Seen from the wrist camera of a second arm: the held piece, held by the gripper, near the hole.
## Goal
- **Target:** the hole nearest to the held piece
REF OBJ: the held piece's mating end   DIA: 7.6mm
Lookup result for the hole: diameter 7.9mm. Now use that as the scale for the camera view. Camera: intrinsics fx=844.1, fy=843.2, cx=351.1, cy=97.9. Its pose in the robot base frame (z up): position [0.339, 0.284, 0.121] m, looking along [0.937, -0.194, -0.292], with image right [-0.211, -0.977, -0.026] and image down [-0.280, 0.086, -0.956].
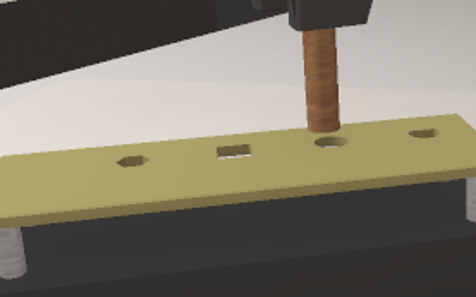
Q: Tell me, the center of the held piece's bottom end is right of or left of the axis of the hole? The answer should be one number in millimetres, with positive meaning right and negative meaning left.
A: -1.6

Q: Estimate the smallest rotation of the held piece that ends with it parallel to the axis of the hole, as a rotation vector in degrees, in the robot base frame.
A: [0, -2, 0]

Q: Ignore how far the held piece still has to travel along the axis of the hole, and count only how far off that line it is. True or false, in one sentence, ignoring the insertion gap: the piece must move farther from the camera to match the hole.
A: False, it must not move farther from the camera.

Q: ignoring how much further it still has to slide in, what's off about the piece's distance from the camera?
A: it's too far

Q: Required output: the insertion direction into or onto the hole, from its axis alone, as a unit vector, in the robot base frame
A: [0.00, 0.00, -1.00]

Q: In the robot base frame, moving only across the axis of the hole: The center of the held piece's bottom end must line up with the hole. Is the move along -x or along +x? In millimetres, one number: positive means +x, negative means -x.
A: -3.7

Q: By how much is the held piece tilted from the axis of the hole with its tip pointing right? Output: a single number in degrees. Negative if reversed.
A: 1

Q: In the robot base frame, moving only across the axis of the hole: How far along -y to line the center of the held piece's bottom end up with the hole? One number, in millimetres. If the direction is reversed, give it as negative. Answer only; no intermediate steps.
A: 1.0

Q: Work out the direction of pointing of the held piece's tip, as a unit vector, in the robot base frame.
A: [-0.03, -0.01, -1.00]
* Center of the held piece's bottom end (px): (323, 128)
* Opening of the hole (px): (331, 141)
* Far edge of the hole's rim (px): (331, 136)
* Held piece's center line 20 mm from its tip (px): (319, 44)
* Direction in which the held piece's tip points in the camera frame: [0.04, 0.96, 0.26]
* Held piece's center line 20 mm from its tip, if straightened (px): (320, 45)
